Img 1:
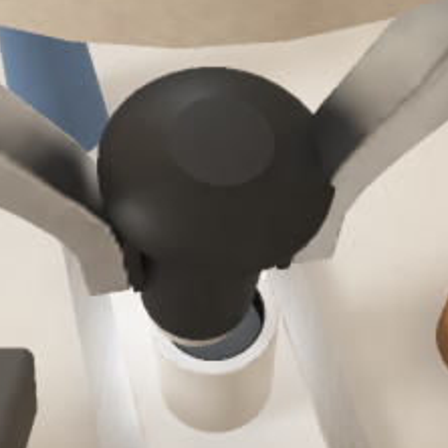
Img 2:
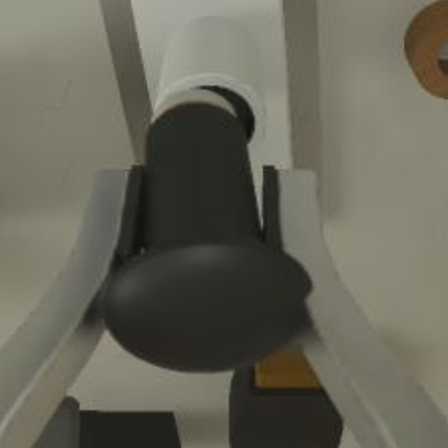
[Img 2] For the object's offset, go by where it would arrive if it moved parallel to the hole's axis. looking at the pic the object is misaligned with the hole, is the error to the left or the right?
to the left
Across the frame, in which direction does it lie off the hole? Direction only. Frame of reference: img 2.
left
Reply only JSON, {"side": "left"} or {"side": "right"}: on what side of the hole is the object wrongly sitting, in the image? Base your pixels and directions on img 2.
{"side": "left"}
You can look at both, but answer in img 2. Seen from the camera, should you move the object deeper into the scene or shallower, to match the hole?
Deeper
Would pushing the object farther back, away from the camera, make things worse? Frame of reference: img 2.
No
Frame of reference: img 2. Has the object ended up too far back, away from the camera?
No
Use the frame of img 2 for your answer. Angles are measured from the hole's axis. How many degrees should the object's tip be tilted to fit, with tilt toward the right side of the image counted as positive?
5°
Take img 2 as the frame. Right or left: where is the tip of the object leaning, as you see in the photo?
left
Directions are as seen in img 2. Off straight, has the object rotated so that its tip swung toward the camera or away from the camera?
Toward the camera
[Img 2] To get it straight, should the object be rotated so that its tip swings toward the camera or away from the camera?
Away from the camera
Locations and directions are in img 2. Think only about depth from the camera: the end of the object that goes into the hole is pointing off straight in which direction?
Toward the camera
